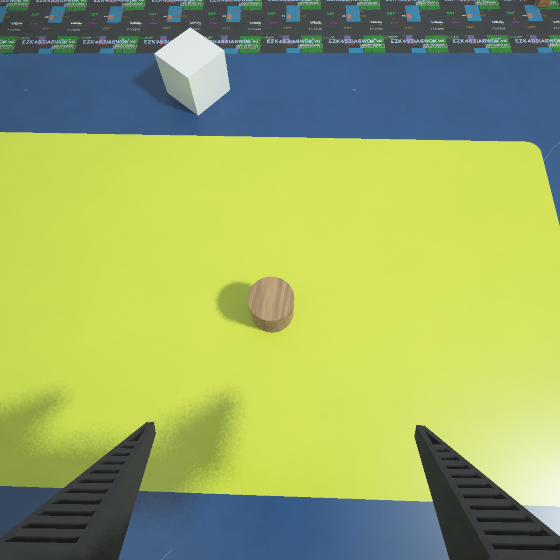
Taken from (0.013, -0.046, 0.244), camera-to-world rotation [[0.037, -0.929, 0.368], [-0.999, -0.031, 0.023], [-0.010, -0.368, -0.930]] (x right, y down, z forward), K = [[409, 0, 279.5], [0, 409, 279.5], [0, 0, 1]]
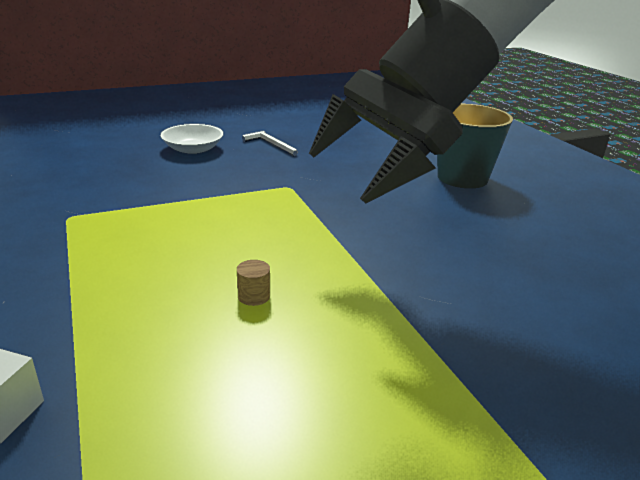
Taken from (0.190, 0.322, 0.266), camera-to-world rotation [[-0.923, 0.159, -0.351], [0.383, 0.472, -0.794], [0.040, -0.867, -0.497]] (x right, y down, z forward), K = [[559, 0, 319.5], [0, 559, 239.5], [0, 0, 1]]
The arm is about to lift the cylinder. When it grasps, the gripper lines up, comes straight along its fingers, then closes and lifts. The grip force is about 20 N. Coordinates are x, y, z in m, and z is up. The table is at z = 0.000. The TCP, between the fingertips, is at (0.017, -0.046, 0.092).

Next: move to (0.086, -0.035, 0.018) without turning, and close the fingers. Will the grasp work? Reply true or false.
true

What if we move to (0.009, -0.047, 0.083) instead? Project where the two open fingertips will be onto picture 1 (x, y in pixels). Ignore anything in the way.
(162, 452) and (414, 455)

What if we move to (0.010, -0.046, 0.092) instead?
(152, 447) and (416, 450)

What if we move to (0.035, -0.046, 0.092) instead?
(162, 376) and (411, 378)

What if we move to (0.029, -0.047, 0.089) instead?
(166, 392) and (414, 395)

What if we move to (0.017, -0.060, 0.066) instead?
(207, 431) and (431, 433)

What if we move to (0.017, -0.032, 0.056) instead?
(148, 429) and (358, 431)

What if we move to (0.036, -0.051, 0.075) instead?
(187, 378) and (412, 380)
